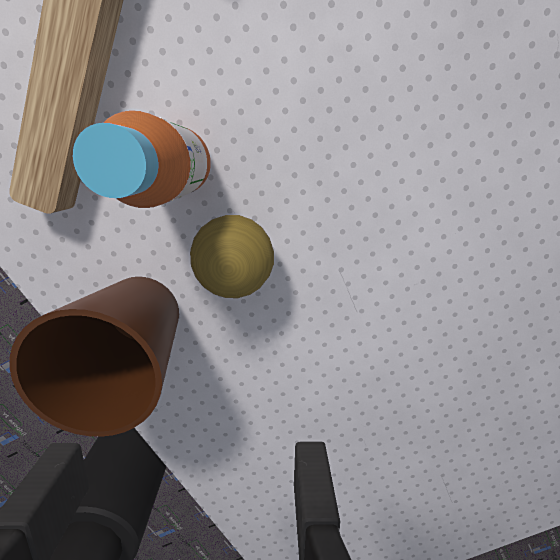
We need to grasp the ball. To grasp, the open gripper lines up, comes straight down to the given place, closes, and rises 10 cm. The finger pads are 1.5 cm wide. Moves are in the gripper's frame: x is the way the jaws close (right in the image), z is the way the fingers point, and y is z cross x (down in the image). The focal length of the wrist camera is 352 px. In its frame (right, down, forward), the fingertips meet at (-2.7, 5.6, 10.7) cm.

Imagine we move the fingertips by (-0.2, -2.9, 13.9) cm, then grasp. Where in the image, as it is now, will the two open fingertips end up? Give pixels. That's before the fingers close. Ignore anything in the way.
(182, 254) and (279, 255)

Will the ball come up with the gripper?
Yes
